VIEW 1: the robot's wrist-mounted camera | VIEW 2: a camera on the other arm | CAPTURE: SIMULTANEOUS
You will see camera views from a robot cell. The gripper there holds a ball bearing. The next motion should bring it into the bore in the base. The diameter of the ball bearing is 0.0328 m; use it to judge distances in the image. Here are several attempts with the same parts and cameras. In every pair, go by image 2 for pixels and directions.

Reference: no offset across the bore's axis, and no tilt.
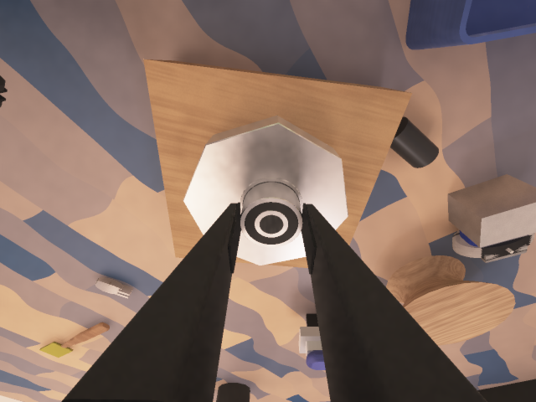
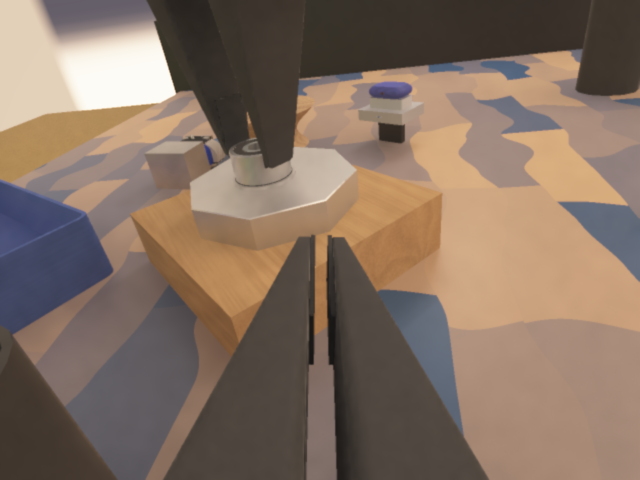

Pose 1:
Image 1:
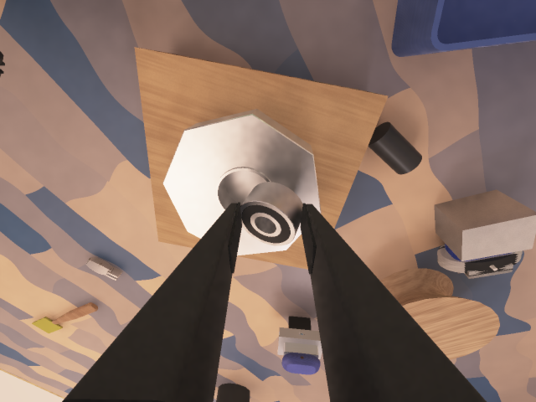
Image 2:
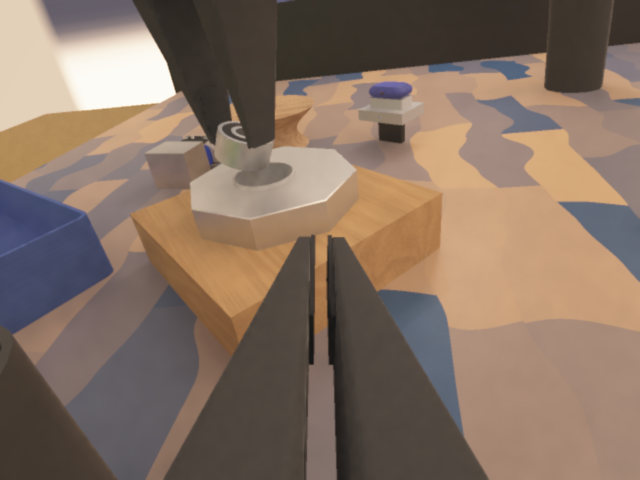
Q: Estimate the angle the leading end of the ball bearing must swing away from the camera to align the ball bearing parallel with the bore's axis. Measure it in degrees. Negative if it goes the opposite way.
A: -8
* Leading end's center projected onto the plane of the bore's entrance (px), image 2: (244, 167)

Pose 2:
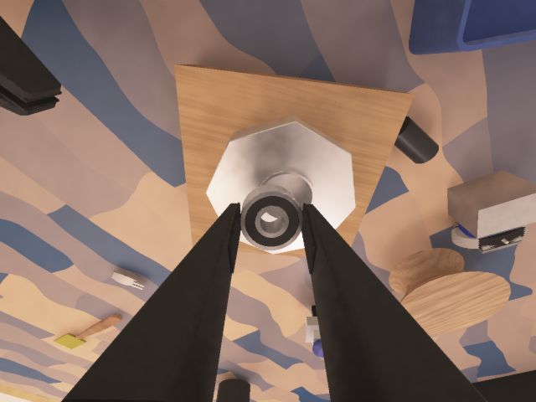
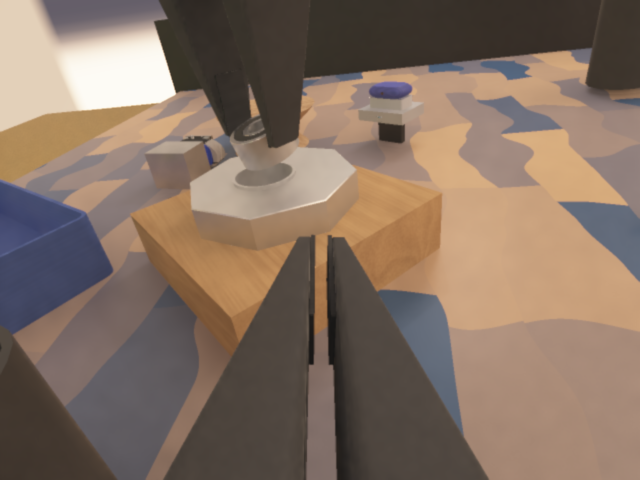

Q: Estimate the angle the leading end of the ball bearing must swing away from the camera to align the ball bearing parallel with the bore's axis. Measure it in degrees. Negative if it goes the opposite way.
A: -6
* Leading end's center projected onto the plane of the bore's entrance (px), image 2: (276, 177)

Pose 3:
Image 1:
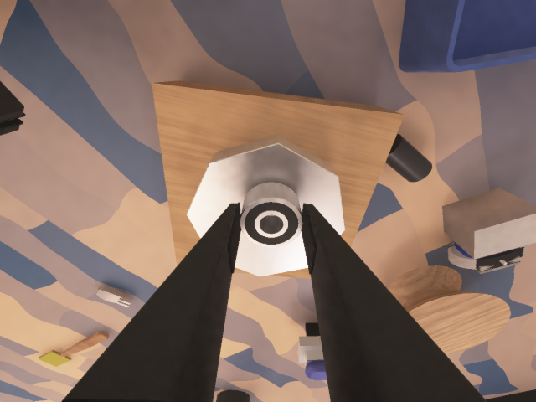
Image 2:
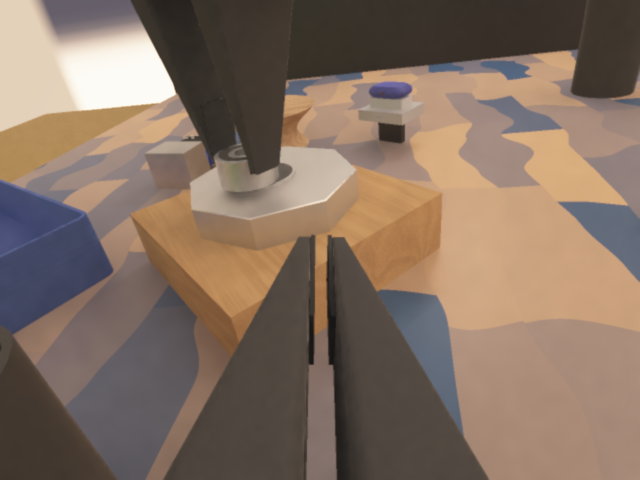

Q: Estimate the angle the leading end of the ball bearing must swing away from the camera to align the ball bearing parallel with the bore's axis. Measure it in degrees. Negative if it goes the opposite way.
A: 1
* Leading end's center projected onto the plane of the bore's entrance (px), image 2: (250, 180)

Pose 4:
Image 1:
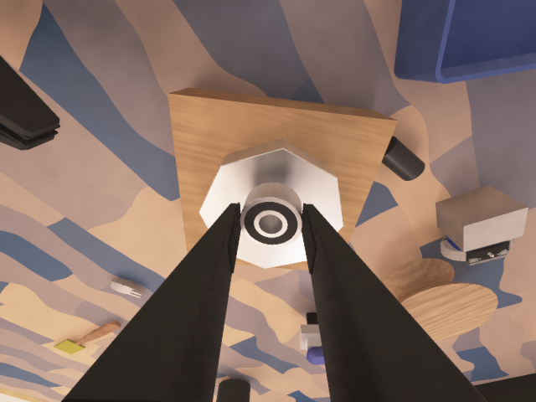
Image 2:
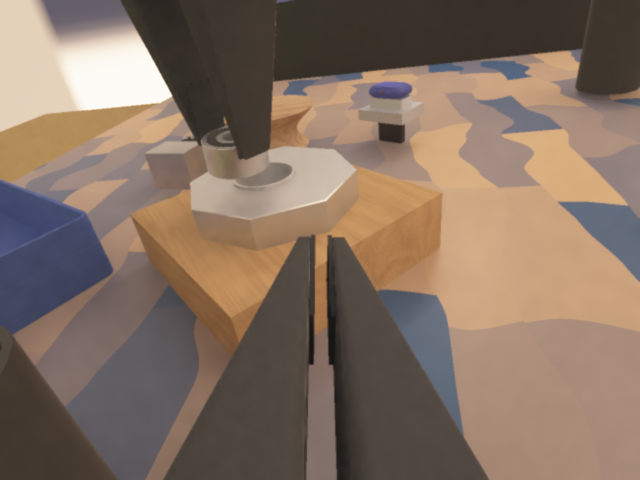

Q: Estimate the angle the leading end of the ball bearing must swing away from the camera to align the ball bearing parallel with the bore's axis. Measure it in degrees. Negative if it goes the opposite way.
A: -5
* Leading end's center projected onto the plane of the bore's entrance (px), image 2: (243, 185)

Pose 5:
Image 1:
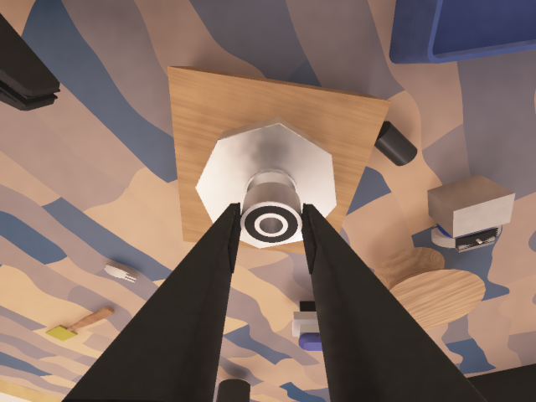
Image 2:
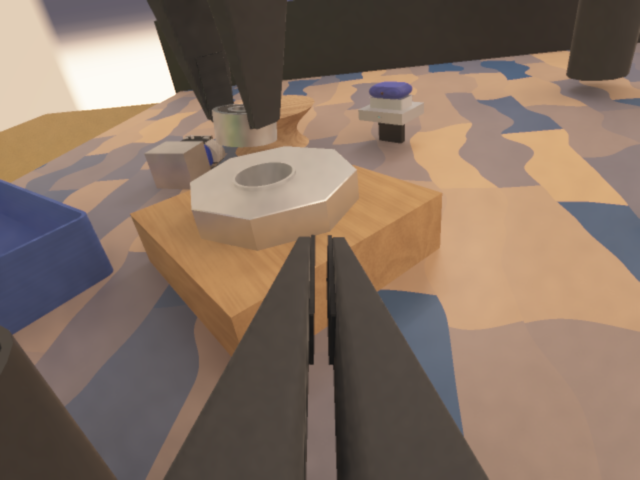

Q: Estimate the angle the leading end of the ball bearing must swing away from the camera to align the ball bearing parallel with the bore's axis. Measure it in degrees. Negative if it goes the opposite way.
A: 3
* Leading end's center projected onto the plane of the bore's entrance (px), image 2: (255, 177)
